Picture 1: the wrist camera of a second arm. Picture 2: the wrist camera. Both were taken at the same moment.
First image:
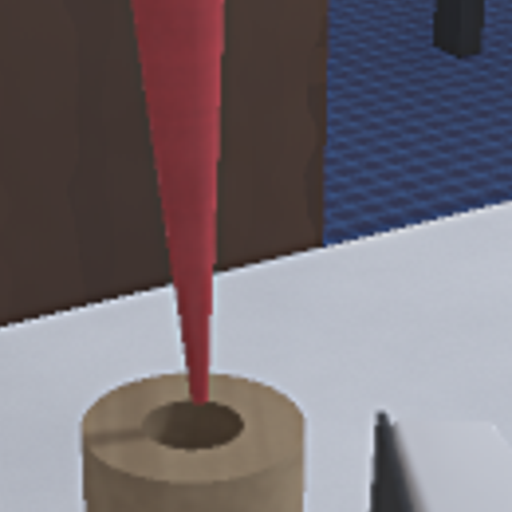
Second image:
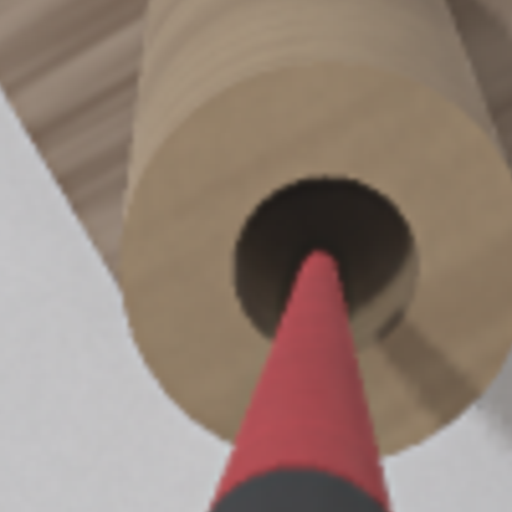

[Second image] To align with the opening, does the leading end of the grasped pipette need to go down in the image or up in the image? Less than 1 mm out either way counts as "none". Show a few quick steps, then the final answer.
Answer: Tip at (319, 269), opening at (325, 268)
Gap along the axis ≈ 2.7 mm
Pushed straight in, it lands at (318, 257)
Its miss has a component of 10.2 px up in the image
Scale that way ≈ 18.6 px/mm
Offset = 10.2 / 18.6 = 0.5 mm
Answer: none

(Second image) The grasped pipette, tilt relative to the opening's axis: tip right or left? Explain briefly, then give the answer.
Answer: Tip at (319, 269)
30 mm back along its center line: (305, 465)
If it were straight, that would be at (337, 420)
The difference has a component of 31.6 px left
At about 22.52 px/mm, that's 31.6 / 22.52 = 1.4 mm
Its tail end leans asin(1.4 / 30) = 3° that way, so its tip points right
Answer: right

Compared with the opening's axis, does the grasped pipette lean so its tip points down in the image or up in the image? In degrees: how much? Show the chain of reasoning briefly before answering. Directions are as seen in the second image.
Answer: Tip at (319, 269)
30 mm back along its center line: (305, 465)
If it were straight, that would be at (337, 420)
The difference has a component of 45.7 px down in the image
At about 21.73 px/mm, that's 45.7 / 21.73 = 2.1 mm
Its tail end leans asin(2.1 / 30) = 4° that way, so its tip points up in the image
Answer: up, 4 degrees

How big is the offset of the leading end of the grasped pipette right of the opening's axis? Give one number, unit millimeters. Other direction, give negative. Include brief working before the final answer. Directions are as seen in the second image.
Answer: Tip at (319, 269), opening at (325, 268)
Gap along the axis ≈ 2.7 mm
Pushed straight in, it lands at (318, 257)
Its miss has a component of 7.7 px left
Scale that way ≈ 18.95 px/mm
Offset = 7.7 / 18.95 = 0.4 mm
Answer: -0.4
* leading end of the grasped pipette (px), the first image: (199, 399)
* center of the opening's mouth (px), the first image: (192, 424)
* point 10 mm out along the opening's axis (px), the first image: (191, 332)
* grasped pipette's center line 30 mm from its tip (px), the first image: (183, 97)
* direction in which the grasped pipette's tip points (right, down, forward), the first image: [0.06, 0.91, 0.41]
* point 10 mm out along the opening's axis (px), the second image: (331, 312)
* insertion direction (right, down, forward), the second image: [0.00, -0.33, 0.95]
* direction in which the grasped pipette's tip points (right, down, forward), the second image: [0.05, -0.39, 0.92]
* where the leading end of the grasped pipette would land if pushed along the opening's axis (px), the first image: (199, 423)

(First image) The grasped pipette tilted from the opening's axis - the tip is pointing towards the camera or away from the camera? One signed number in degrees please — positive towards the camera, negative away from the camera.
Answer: 4

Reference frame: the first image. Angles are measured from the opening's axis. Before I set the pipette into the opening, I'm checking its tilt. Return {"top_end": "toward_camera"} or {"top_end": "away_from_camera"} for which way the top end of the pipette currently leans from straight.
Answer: {"top_end": "away_from_camera"}
